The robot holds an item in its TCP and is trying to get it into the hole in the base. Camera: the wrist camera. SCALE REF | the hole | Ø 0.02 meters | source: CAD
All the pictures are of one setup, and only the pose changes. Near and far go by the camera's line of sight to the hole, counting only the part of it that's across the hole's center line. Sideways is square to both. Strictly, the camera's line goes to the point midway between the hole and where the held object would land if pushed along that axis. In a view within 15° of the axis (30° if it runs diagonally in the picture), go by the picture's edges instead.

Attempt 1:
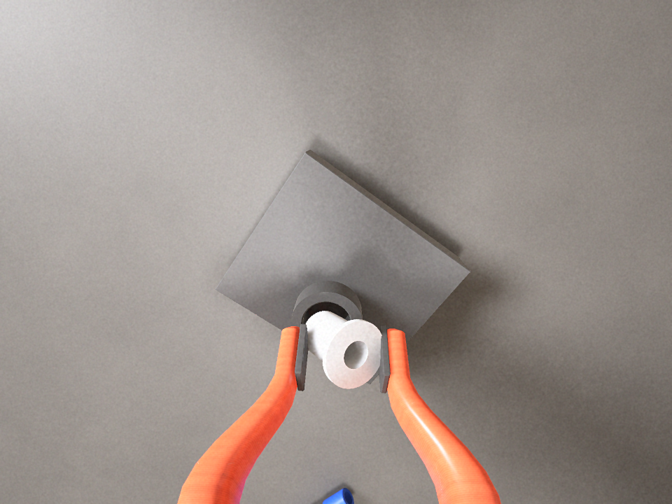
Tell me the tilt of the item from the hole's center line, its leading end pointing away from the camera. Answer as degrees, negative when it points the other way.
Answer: 15
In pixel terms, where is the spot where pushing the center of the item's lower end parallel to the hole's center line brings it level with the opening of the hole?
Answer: [324, 318]

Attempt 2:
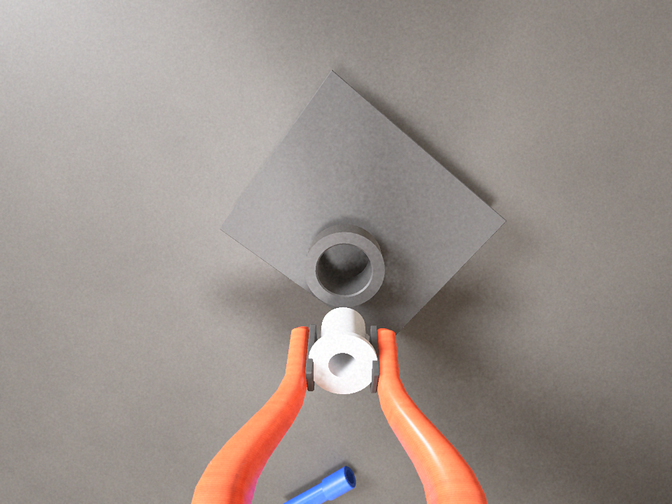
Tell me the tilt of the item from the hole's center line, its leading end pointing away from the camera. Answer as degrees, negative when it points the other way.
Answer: 0
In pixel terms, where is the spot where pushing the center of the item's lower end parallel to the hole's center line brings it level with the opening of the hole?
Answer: [343, 326]

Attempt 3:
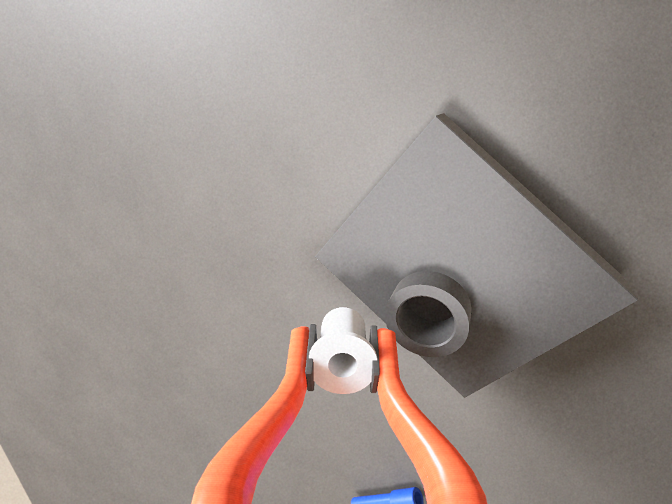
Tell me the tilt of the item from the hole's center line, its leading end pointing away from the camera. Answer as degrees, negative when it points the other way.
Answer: 12
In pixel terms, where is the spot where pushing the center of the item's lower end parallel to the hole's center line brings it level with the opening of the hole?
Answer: [346, 322]

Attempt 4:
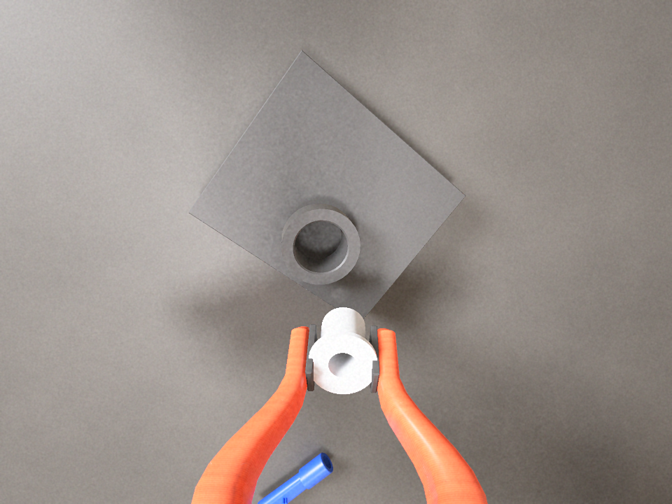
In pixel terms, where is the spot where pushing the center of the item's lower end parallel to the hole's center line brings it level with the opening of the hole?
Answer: [341, 319]

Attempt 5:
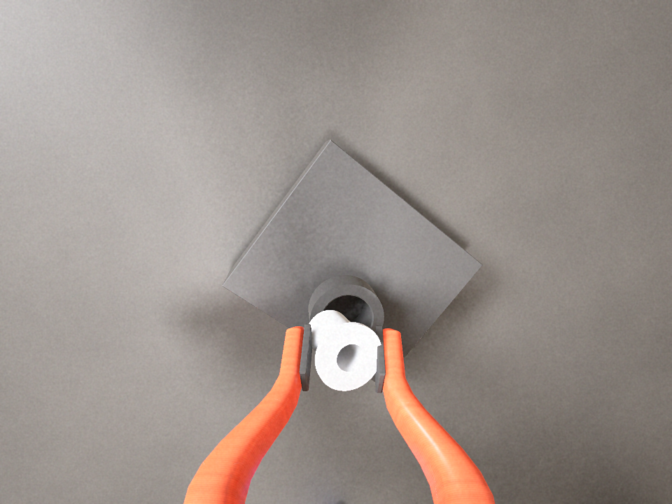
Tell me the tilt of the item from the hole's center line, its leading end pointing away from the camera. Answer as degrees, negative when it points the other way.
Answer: 2
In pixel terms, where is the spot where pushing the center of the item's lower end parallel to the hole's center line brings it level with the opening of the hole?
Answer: [327, 327]

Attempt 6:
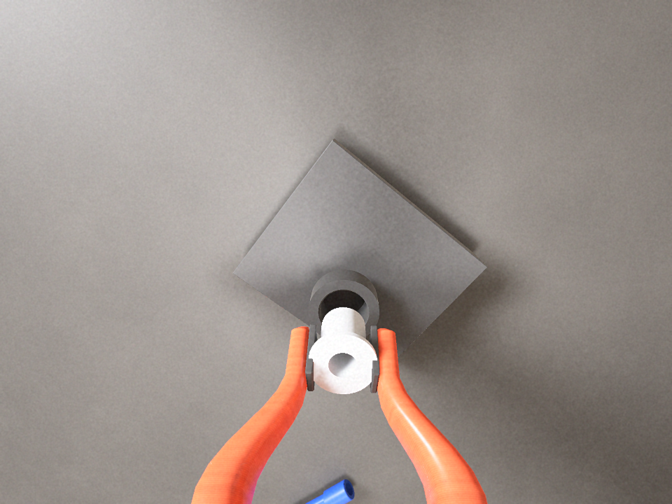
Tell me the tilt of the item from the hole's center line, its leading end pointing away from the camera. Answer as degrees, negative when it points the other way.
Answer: 0
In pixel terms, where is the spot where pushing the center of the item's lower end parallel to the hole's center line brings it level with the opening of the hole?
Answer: [343, 312]

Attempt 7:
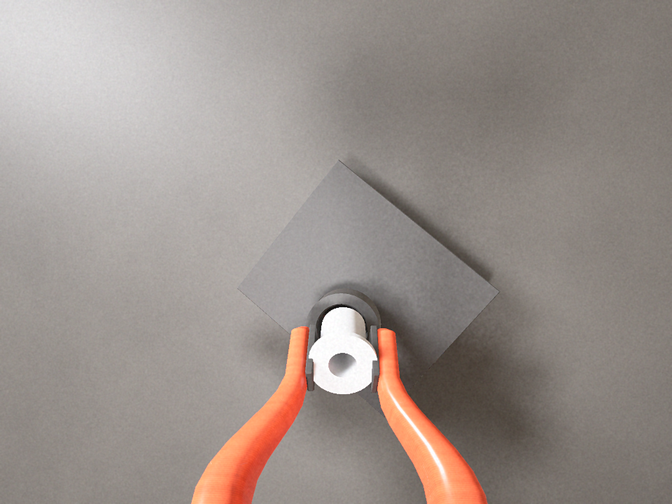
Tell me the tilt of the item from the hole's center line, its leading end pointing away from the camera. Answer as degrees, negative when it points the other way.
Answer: -10
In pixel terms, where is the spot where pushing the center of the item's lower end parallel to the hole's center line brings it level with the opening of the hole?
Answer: [344, 325]

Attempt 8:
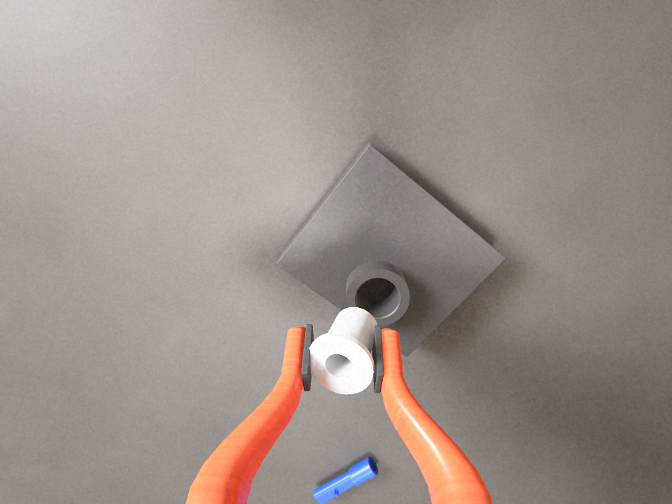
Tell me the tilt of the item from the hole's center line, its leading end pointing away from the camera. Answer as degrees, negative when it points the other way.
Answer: -1
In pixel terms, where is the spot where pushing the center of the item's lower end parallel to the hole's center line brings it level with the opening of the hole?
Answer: [355, 293]
